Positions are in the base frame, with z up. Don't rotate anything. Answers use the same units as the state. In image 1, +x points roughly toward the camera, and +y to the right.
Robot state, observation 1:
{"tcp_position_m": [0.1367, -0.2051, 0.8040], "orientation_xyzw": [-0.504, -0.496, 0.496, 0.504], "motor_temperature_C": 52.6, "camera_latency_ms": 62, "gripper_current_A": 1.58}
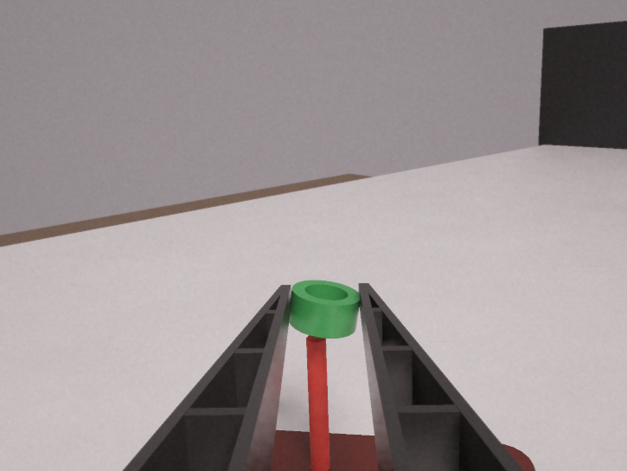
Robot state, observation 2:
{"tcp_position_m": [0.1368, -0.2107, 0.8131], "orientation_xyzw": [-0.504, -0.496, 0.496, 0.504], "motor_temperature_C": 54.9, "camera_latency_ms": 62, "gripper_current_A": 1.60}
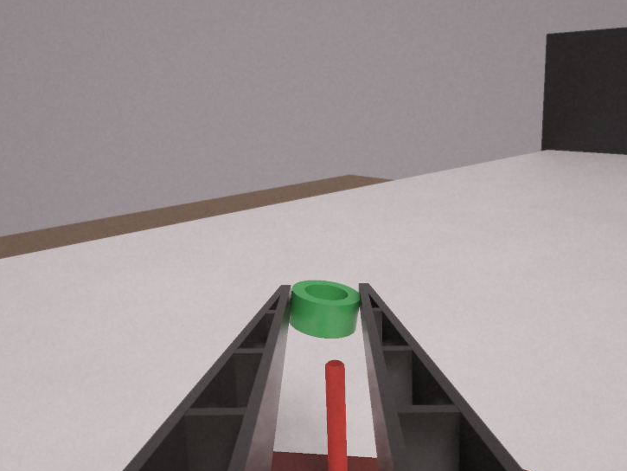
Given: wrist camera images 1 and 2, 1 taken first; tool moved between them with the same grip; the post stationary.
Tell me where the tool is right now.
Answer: [0.1368, -0.2107, 0.8131]

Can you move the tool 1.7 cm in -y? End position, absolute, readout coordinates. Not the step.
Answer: [0.1368, -0.2277, 0.8131]
